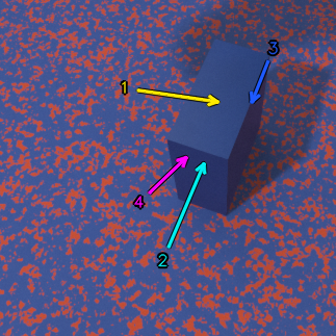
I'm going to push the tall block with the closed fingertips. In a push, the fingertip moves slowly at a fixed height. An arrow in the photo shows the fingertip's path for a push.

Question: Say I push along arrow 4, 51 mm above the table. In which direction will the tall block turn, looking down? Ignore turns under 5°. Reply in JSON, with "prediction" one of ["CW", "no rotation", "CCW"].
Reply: {"prediction": "no rotation"}
